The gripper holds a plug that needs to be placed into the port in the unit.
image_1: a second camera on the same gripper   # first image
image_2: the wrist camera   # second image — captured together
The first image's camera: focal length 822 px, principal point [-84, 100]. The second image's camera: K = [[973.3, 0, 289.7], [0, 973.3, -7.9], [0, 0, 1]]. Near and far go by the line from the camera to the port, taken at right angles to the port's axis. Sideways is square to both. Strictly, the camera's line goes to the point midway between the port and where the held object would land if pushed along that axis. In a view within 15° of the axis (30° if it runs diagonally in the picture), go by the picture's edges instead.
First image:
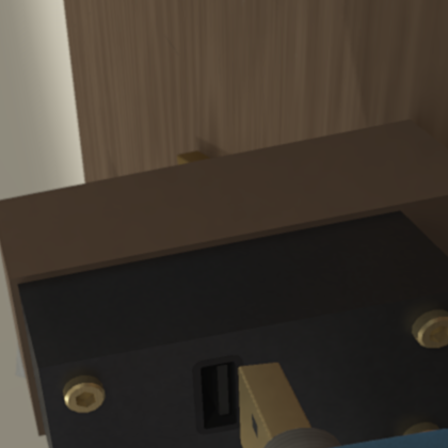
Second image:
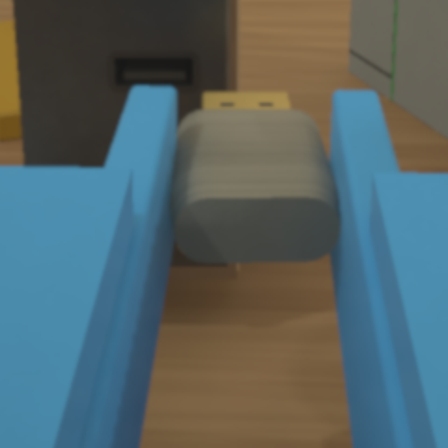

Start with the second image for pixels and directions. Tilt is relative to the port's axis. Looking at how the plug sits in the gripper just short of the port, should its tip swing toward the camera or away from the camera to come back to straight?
Its tip should swing 5.1° toward the camera.
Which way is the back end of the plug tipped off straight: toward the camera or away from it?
The back end is tipped toward the camera.
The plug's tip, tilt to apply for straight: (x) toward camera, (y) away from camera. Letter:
x
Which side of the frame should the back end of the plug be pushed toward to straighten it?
Left
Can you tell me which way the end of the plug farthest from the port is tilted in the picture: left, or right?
Right
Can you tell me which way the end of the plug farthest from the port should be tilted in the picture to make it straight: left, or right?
Left
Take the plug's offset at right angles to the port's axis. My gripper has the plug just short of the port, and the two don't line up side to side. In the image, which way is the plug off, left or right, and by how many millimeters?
Right, 14.2 mm
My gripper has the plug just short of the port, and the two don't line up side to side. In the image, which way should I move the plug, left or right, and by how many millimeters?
Left, 14.2 mm
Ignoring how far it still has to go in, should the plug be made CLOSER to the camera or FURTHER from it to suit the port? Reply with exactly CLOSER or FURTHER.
FURTHER
